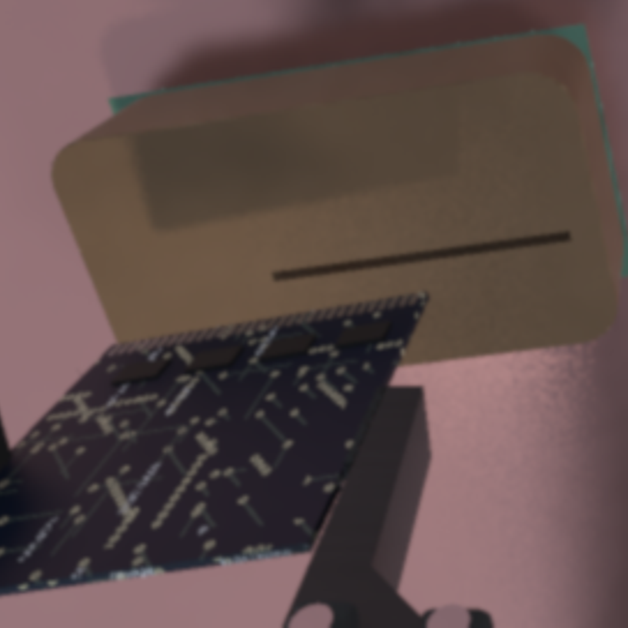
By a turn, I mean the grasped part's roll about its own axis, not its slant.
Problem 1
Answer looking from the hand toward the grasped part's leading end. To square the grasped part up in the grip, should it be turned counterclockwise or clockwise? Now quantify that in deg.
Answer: Clockwise, 11 degrees
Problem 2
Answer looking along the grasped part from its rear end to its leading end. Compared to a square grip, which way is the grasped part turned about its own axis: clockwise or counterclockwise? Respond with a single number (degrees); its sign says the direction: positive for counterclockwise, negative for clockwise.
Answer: +11
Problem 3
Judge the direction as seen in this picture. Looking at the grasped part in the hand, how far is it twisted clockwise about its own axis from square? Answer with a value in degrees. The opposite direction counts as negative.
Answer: -11
